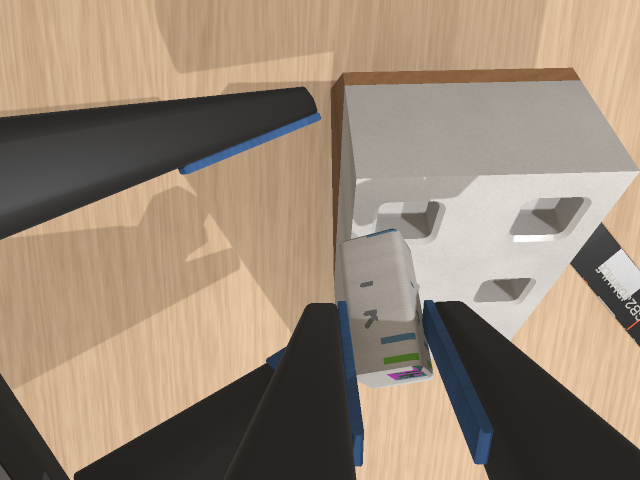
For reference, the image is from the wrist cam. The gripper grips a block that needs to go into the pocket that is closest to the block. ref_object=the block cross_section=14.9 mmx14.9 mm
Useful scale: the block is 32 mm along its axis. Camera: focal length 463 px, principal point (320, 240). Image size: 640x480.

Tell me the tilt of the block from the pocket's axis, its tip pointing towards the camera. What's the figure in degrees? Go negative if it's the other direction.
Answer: 9

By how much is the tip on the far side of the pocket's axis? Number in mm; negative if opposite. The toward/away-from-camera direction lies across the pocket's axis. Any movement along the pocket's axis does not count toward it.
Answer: -9

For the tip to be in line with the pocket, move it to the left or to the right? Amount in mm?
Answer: 9 mm right

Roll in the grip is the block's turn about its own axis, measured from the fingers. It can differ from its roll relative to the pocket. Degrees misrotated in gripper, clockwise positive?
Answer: -23°

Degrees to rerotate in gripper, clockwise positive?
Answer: +23°

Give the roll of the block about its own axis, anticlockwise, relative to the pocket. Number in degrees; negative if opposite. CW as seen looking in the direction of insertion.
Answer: 24

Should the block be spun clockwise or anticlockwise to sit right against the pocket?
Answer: clockwise

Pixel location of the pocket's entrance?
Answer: (406, 225)

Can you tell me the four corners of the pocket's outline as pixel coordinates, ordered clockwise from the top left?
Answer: (380, 206), (442, 204), (430, 242), (374, 243)

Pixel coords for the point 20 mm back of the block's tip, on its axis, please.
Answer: (386, 325)

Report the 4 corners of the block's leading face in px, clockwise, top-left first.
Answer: (339, 242), (395, 227), (408, 250), (358, 263)

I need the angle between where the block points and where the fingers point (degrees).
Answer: 39

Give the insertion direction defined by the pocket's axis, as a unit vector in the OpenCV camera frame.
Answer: [-0.04, -0.79, 0.61]

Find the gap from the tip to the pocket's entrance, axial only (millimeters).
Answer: 12

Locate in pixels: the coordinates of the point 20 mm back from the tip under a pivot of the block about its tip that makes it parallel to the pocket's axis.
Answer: (385, 319)

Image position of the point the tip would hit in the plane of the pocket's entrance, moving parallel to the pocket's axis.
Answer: (370, 209)
